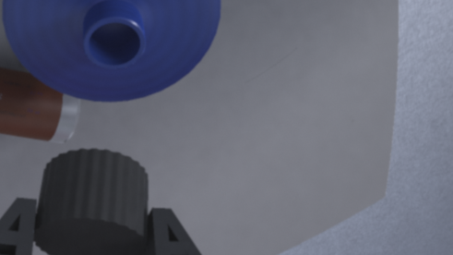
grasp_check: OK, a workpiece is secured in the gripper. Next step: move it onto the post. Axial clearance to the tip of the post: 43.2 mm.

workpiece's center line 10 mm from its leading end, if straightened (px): (96, 216)
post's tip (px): (114, 44)
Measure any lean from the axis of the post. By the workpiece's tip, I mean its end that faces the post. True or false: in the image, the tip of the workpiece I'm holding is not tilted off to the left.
True
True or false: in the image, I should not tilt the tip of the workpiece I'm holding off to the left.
False
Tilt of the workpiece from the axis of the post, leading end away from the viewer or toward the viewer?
toward
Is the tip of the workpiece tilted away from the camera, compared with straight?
No
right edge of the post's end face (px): (146, 43)
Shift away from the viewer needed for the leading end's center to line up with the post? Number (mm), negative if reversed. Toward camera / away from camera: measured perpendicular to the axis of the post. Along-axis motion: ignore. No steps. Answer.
-4.9
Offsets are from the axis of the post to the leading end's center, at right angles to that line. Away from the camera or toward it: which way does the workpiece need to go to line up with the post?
toward
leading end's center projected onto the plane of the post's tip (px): (94, 59)
